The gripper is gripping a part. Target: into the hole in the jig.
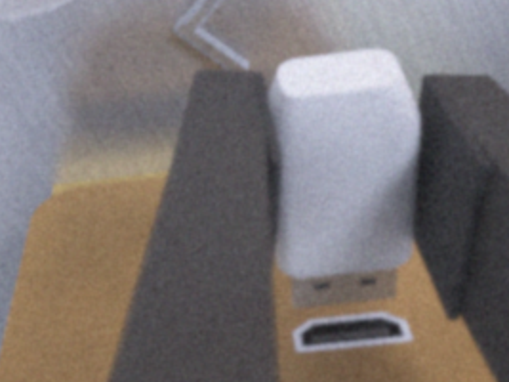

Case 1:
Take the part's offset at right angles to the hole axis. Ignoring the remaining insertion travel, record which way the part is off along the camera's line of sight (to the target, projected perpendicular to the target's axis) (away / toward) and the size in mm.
Toward, 1 mm
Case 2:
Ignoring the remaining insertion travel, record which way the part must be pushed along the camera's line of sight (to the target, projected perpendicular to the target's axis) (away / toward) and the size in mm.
Away, 1 mm
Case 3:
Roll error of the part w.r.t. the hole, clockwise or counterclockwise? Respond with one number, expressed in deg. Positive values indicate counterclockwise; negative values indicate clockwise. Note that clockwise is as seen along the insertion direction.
-1
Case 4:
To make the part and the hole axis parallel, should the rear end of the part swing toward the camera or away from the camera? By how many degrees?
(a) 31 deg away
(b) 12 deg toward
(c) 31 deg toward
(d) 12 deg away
d
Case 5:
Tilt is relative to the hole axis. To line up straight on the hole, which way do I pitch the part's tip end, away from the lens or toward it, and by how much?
Toward the lens, 12°
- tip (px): (342, 292)
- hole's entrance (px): (350, 331)
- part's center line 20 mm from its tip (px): (340, 186)
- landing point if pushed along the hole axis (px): (344, 336)
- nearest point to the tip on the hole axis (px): (348, 287)
